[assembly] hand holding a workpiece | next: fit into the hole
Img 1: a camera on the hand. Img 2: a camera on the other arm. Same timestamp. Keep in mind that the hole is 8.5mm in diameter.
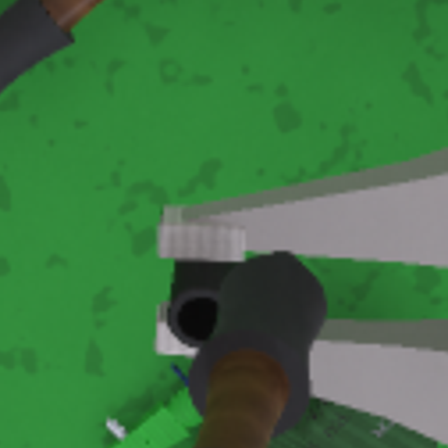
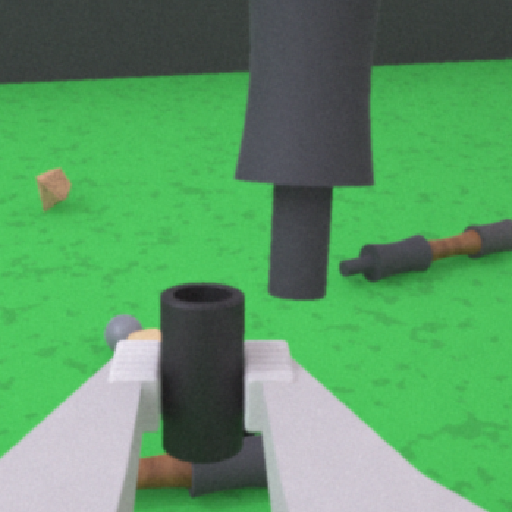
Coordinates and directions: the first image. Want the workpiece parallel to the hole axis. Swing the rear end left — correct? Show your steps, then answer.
Tip at (282, 270)
50 mm back along its center line: (240, 415)
If it were straight, that would be at (285, 430)
The difference has a component of 45.6 px left
At about 7.48 px/mm, that's 45.6 / 7.48 = 6.1 mm
Its rear end leans asin(6.1 / 50) = 7° that way, so its tip points right
=> No
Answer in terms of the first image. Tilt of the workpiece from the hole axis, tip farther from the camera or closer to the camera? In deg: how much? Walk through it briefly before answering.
Tip at (282, 270)
50 mm back along its center line: (240, 415)
If it were straight, that would be at (285, 430)
The difference has a component of 11.8 px closer to the camera
At about 6.38 px/mm, that's 11.8 / 6.38 = 1.8 mm
Its rear end leans asin(1.8 / 50) = 2° that way, so its tip points farther from the camera
=> 2° farther
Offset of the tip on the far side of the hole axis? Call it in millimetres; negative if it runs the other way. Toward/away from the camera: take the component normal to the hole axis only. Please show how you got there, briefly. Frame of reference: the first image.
The first image: tip at (282, 270), hole at (201, 319)
The second image: tip at (296, 295), hole at (202, 293)
Let g be the gap along the axis, d the offset away from the first image's camera, and s the offset to the right in the first image
s ≈ 13.4 mm
In the first image it looks -9.4 mm out along the axis: 0.46 g + 0.89 d - 0.06 s = -9.4
In the second image it looks -0.2 mm out along the axis: 0.95 g - 0.3 s = -0.2
Solving: g = 4.0 mm, d = -11.7 mm
=> -11.7
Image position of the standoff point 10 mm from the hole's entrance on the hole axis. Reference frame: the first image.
(198, 347)
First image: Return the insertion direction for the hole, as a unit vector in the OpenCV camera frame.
[0.05, -0.36, 0.93]
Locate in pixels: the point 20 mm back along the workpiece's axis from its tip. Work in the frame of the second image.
(306, 134)
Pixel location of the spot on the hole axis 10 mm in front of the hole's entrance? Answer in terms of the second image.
(202, 224)
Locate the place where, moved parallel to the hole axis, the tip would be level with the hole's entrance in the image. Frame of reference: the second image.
(295, 324)
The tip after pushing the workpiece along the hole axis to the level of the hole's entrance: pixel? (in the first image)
(282, 260)
